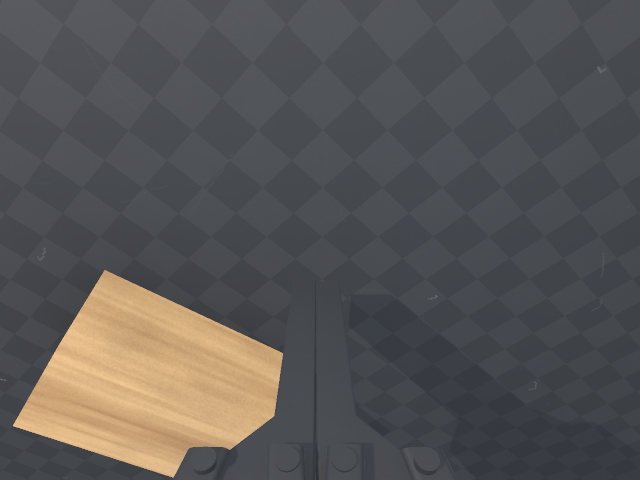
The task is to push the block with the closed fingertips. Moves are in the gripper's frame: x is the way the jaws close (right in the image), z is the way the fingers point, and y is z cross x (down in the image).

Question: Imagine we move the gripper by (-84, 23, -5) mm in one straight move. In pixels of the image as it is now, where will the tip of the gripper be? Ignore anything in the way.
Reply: (44, 367)

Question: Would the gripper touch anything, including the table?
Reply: Yes

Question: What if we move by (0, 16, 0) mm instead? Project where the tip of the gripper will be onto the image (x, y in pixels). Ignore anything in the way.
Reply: (316, 339)

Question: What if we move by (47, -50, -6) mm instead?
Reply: (535, 148)

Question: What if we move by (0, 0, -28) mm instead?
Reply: (315, 382)

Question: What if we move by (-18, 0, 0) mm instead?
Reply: (252, 300)
